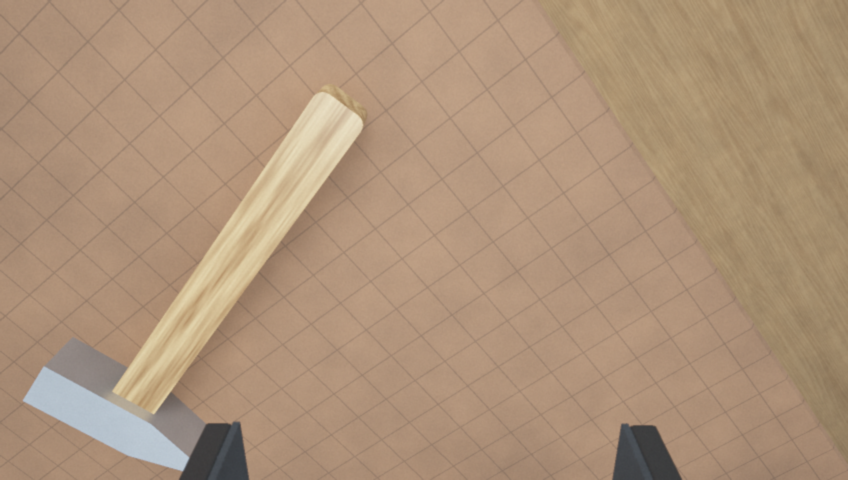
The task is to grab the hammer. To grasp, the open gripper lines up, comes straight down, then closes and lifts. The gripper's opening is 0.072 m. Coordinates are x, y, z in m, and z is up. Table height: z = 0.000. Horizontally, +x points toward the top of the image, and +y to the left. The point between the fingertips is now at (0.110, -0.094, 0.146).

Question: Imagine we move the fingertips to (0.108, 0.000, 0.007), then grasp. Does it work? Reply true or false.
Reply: false

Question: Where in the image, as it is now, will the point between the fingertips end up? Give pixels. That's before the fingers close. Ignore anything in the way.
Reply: (198, 212)

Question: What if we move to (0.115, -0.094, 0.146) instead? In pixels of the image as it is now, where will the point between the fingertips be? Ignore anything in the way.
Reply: (430, 442)

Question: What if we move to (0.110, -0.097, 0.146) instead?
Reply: (444, 462)

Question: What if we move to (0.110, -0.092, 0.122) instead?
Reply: (418, 387)

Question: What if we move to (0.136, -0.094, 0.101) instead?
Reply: (430, 245)

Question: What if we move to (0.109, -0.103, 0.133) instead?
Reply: (469, 420)

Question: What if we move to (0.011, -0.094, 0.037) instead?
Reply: (429, 452)

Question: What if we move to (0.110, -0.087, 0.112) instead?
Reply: (400, 360)
